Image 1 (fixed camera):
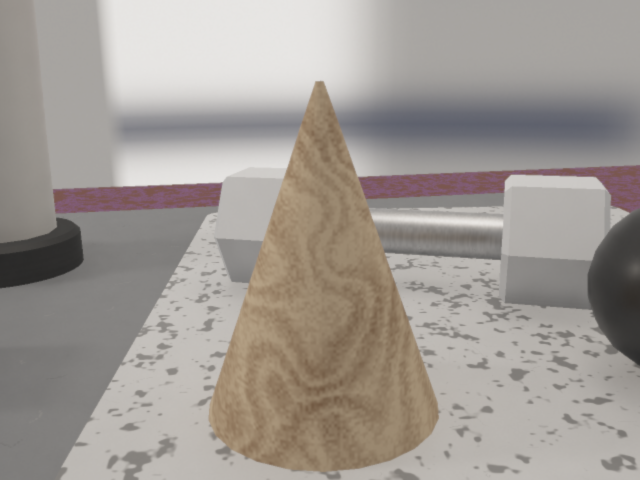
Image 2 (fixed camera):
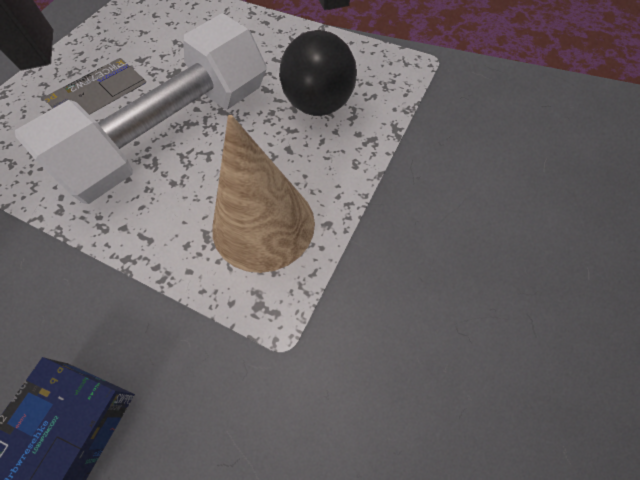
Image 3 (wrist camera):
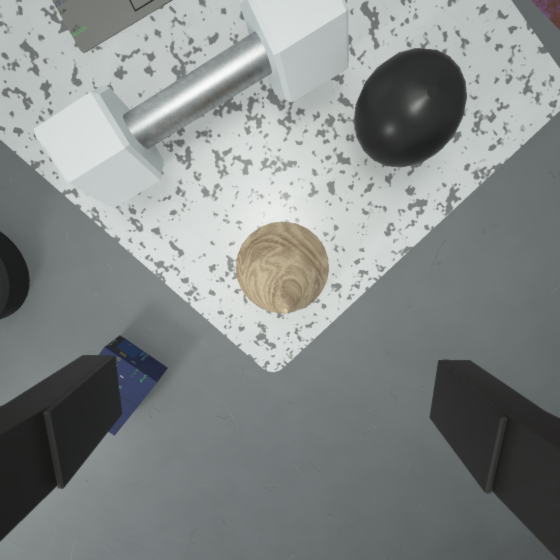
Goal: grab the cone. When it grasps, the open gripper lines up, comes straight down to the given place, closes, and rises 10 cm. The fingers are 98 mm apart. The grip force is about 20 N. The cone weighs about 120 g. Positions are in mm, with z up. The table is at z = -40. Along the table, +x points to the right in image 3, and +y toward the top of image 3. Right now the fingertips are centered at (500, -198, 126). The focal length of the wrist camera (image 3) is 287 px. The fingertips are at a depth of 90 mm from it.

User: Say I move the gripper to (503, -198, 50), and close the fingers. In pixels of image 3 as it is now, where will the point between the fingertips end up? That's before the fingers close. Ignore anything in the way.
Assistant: (281, 309)

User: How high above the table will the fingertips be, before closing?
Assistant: 90 mm

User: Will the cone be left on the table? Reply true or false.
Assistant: false
